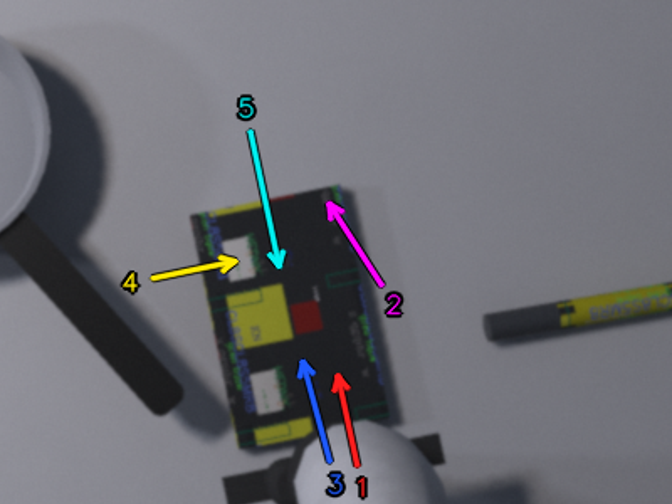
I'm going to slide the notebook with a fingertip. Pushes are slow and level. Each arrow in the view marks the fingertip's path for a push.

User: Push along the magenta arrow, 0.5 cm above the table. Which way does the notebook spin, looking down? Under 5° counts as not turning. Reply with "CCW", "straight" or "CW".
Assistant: CCW

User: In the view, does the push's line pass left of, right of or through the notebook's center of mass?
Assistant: Right of it

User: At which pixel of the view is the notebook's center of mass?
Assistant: (288, 316)

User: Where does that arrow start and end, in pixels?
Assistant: From (381, 285) to (329, 203)
